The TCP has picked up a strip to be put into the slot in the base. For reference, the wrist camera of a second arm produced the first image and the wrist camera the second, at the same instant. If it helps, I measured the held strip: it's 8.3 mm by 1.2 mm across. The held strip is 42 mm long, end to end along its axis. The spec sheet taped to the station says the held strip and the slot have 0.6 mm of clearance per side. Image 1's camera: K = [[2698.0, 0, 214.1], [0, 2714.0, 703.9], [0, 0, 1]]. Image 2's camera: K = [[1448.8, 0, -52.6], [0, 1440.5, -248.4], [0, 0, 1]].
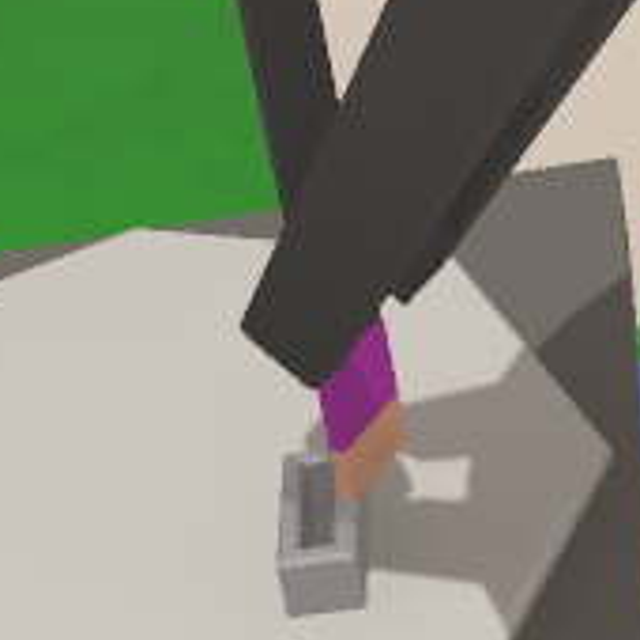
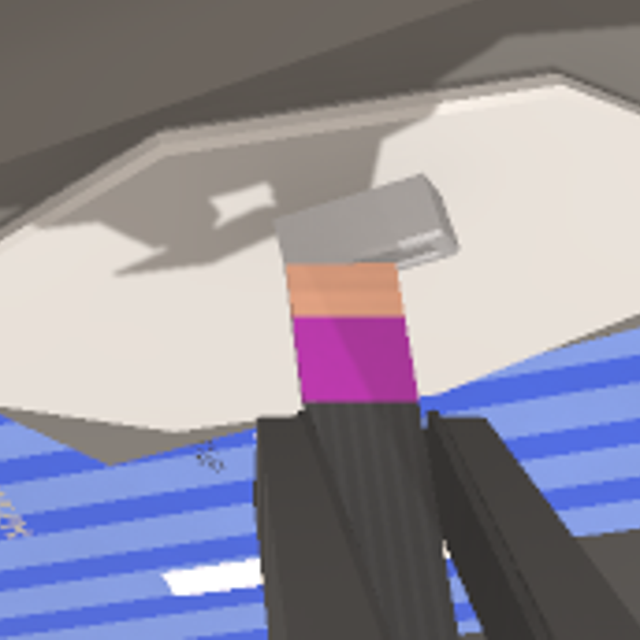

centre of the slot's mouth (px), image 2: (374, 267)
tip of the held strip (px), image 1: (374, 470)
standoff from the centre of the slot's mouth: 0.7 mm
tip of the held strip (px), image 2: (339, 266)
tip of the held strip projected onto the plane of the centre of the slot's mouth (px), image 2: (337, 257)
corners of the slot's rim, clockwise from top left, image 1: (303, 461), (335, 456), (332, 542), (298, 546)

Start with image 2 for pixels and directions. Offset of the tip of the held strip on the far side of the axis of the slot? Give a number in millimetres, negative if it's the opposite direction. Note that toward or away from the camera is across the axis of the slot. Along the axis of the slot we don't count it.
-3.8

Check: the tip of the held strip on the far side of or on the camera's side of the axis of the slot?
camera's side
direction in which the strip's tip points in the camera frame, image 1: [0.21, 0.80, 0.56]
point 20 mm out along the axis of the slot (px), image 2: (457, 543)
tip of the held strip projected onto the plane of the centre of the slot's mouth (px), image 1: (376, 477)
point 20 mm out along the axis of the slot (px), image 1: (260, 268)
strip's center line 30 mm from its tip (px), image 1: (293, 76)

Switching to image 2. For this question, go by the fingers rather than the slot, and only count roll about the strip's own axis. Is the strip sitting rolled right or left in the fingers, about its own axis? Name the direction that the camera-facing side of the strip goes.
left

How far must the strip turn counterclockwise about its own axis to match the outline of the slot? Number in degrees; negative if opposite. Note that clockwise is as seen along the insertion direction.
25
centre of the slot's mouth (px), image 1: (317, 501)

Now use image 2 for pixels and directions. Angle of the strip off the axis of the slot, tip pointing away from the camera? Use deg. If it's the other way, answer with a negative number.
-2

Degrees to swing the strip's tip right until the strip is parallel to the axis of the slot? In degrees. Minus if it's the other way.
-7
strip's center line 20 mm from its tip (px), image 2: (382, 555)

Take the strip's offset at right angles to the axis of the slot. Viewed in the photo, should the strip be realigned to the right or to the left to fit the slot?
Right

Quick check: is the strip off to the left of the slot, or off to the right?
It's off to the left.

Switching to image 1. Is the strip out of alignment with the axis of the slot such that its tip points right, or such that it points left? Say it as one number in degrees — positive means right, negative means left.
-1
